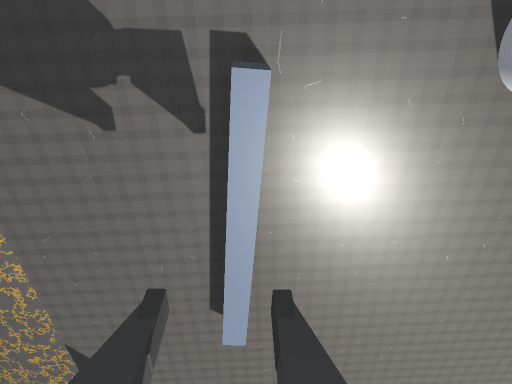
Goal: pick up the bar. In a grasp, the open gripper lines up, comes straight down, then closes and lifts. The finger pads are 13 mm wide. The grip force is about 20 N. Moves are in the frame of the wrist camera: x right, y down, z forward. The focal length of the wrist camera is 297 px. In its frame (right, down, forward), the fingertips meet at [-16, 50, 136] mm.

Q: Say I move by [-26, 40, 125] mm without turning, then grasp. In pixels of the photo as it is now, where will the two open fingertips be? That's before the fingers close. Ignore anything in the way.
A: [181, 293] and [234, 293]

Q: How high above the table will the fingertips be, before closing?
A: 16 mm

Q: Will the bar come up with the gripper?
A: No.

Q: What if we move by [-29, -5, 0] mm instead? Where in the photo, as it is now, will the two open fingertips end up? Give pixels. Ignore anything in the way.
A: [104, 289] and [208, 290]

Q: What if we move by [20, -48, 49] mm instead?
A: [223, 193] and [299, 194]

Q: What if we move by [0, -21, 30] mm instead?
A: [184, 243] and [268, 244]

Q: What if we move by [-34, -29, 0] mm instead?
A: [94, 235] and [198, 237]
